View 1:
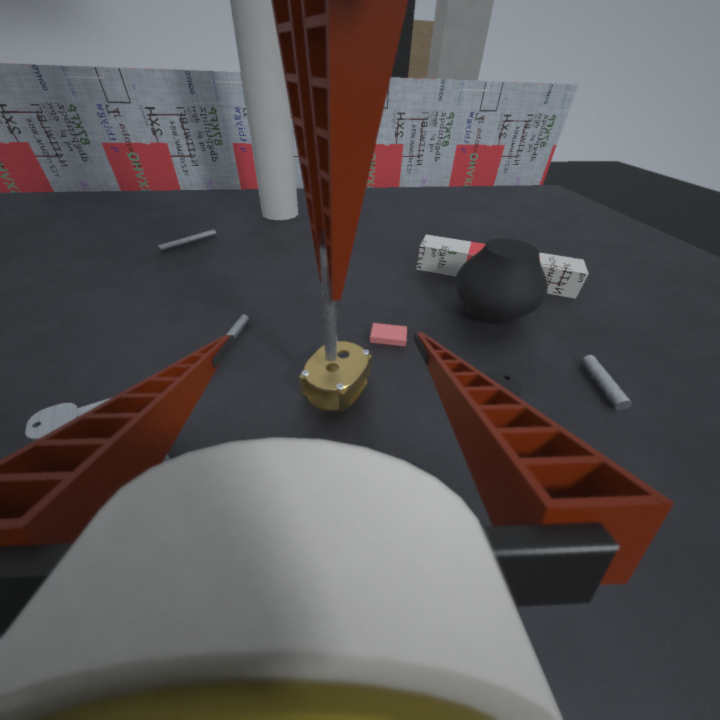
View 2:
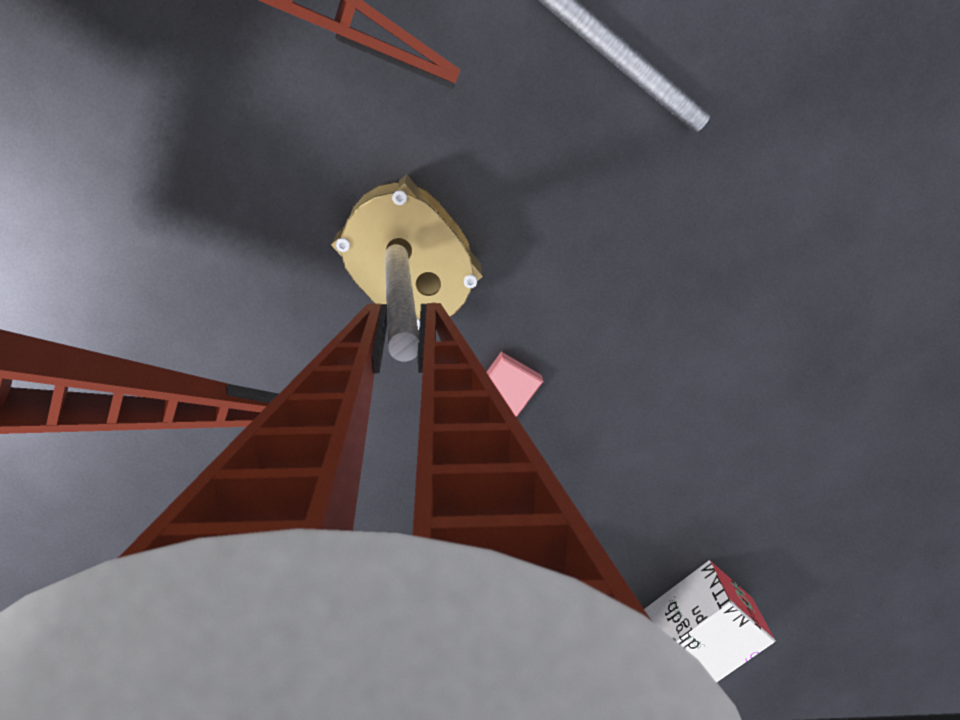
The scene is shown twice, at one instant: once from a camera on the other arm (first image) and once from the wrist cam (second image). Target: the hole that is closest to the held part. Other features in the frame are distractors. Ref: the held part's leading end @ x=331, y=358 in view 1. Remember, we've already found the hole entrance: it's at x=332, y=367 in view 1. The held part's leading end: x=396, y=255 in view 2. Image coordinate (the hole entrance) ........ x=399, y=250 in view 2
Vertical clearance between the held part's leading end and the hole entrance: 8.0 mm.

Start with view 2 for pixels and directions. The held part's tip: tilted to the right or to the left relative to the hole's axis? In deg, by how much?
Left, 5°
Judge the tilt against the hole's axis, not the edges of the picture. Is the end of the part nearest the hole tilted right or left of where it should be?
left
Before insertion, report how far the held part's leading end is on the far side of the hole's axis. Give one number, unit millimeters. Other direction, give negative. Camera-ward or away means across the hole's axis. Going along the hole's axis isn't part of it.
-0.6
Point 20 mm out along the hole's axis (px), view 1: x=331, y=340
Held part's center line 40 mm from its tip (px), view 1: x=329, y=294
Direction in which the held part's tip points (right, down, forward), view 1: [-0.02, 0.80, 0.60]
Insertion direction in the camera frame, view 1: [-0.03, 0.75, 0.66]
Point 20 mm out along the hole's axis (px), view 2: x=395, y=270
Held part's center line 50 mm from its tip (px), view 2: x=402, y=321
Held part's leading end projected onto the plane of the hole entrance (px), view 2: x=397, y=248
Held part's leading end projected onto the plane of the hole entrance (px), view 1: x=331, y=368
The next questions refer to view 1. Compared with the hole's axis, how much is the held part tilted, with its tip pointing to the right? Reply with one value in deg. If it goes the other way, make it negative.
0
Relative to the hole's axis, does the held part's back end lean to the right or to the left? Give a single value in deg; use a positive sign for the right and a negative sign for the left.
0
